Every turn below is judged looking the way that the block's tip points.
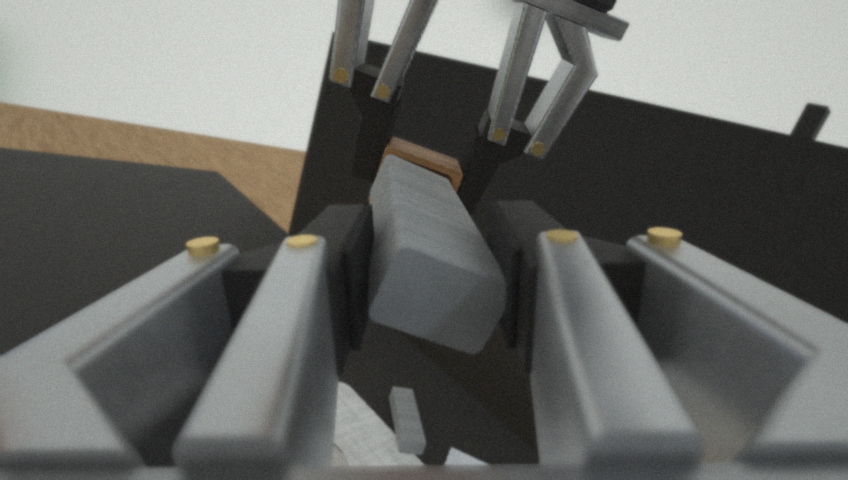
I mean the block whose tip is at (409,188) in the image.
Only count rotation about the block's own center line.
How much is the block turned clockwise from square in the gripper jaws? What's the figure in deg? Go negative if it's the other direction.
+26
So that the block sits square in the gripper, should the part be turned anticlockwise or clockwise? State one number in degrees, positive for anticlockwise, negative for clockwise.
+26
